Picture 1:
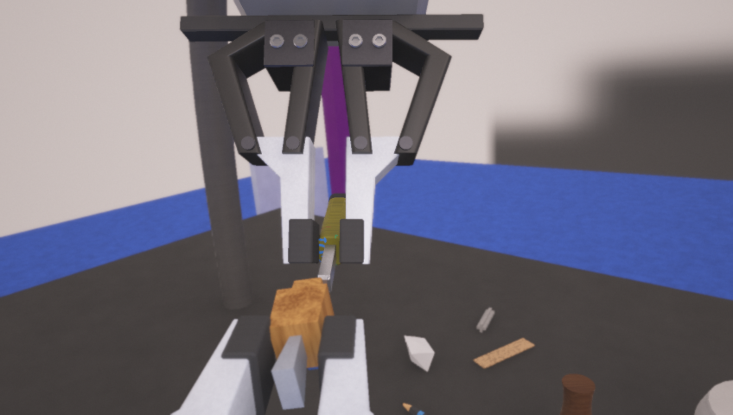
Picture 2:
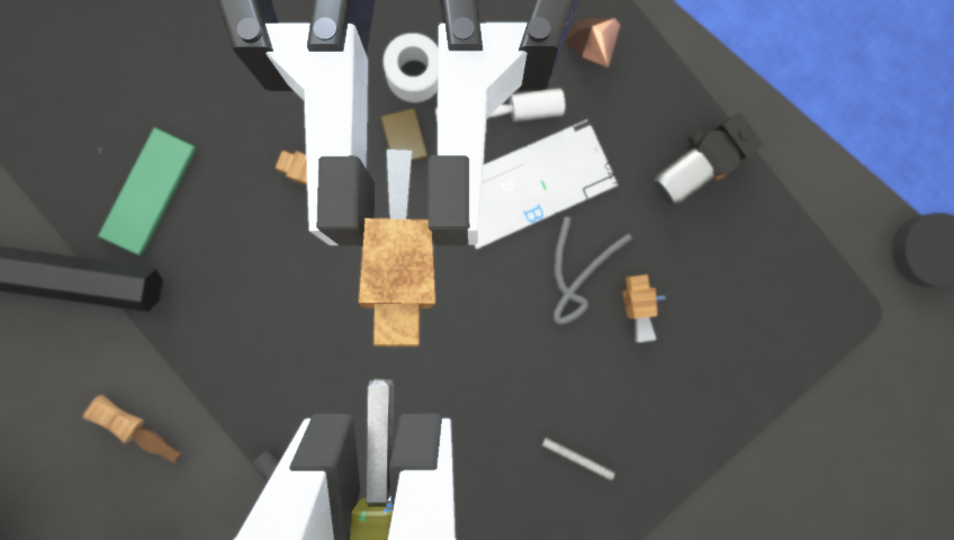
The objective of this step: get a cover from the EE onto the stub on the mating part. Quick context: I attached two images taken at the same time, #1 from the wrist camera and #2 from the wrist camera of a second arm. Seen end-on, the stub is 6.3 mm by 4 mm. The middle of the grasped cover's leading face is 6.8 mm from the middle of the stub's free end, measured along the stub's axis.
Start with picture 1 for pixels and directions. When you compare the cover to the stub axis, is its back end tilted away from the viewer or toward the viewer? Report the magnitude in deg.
0.0°
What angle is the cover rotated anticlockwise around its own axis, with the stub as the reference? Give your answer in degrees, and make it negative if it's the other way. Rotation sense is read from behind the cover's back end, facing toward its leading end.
8.9
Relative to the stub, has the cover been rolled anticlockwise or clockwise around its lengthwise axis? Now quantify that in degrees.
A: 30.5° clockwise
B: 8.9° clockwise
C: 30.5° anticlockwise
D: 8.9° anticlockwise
D
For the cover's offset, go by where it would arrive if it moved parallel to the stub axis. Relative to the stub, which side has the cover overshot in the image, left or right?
Left
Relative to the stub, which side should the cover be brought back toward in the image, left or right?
Right
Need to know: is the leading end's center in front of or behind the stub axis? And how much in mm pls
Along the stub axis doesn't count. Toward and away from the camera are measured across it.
0 mm
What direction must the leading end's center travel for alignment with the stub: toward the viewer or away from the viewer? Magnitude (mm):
0 mm
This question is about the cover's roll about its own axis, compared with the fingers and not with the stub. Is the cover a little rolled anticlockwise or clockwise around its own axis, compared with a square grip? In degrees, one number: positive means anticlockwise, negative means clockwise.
8.4
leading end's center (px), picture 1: (311, 294)
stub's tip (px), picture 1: (324, 285)
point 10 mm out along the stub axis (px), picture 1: (320, 303)
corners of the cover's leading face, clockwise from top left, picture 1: (293, 280), (321, 276), (328, 307), (301, 311)
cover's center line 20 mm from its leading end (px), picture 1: (301, 336)
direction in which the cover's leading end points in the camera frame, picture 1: [0.02, -0.37, 0.93]
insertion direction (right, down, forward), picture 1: [0.02, -0.37, 0.93]
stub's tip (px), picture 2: (381, 380)
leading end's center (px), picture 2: (396, 346)
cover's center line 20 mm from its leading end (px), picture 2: (397, 247)
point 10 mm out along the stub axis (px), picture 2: (382, 330)
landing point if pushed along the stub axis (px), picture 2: (395, 380)
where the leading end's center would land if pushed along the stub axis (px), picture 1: (314, 282)
